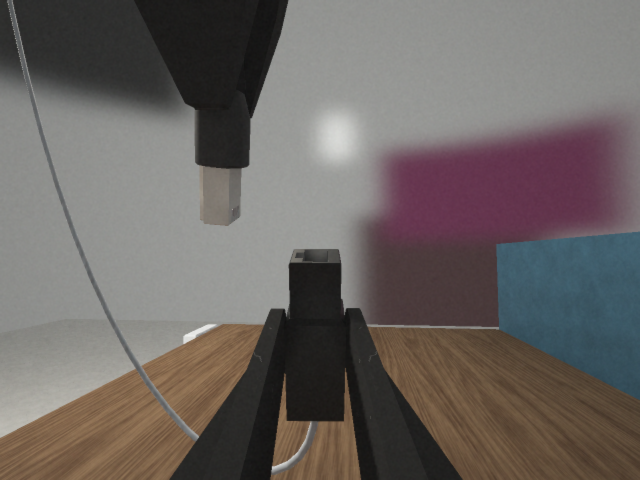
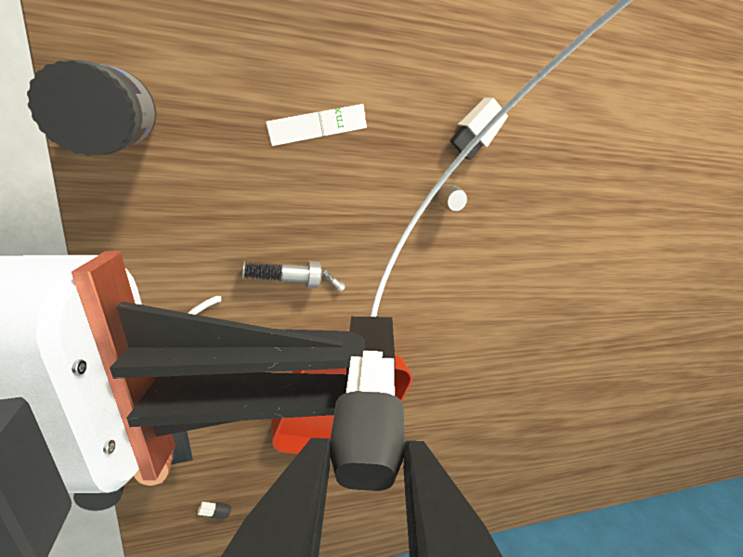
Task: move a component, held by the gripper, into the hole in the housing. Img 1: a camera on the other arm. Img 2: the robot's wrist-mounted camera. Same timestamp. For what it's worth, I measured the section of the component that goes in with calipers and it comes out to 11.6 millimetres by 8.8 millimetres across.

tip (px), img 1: (222, 220)
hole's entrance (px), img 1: (315, 255)
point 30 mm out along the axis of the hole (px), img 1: (315, 145)
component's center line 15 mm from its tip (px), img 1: (223, 165)
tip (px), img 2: (372, 366)
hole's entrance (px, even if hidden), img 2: (369, 413)
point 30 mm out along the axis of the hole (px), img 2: (367, 496)
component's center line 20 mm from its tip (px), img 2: (368, 424)
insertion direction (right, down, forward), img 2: [0.01, -0.41, 0.91]
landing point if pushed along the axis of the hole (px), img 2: (372, 346)
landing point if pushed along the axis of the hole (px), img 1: (225, 254)
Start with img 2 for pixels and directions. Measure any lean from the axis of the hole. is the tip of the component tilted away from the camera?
no
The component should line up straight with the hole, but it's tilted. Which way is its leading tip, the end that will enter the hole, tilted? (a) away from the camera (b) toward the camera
b
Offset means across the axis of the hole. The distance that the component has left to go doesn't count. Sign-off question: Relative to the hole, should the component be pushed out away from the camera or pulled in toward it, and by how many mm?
Out away from the camera, 26.0 mm
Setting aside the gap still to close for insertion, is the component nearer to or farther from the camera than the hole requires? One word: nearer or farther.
nearer
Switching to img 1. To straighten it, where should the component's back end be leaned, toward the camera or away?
It should be leaned away from the camera.
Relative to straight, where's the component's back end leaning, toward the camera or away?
It's leaning toward the camera.
